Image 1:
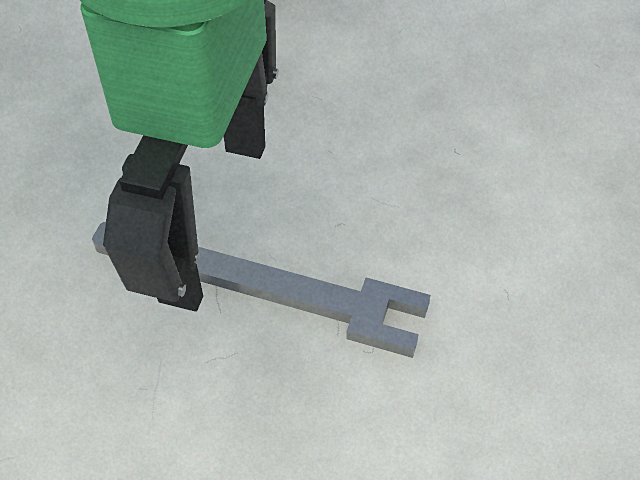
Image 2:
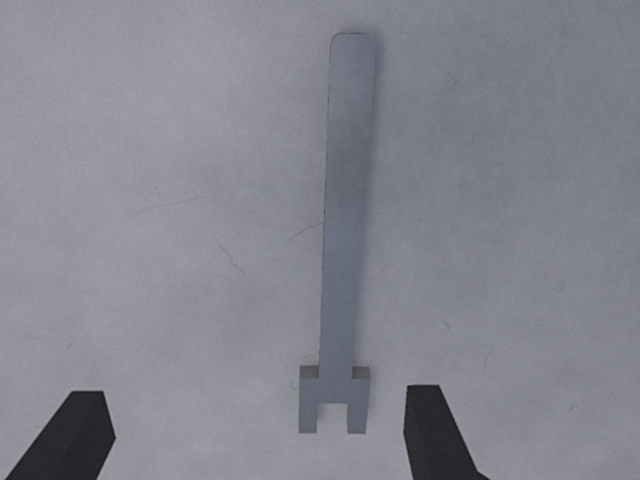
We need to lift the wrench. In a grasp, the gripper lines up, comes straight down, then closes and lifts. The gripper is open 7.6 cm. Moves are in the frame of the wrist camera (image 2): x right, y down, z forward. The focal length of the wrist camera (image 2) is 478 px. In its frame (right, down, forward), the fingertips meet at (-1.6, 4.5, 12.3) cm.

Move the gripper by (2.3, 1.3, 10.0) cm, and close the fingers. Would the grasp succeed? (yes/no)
yes

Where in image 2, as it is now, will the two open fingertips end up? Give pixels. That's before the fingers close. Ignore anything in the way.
(252, 364) and (415, 362)

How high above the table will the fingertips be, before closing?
0.5 cm

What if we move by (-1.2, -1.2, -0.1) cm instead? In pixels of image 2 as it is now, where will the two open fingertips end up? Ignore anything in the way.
(63, 370) and (358, 365)

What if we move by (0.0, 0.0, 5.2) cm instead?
(172, 363) and (379, 359)

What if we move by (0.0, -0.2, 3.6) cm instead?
(157, 369) and (385, 365)

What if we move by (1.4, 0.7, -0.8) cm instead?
(154, 456) and (469, 450)
